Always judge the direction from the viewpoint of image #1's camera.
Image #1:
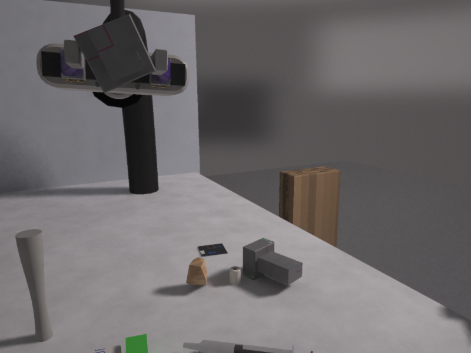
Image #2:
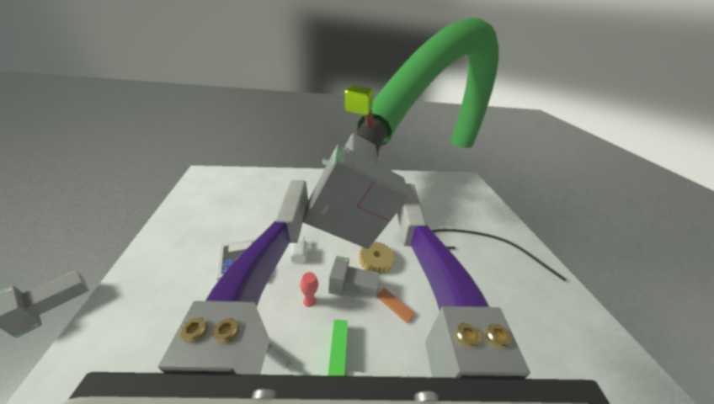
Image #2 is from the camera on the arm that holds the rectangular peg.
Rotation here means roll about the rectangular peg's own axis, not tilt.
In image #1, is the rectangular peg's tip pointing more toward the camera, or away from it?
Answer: toward

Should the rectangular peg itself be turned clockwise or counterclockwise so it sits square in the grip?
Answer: clockwise
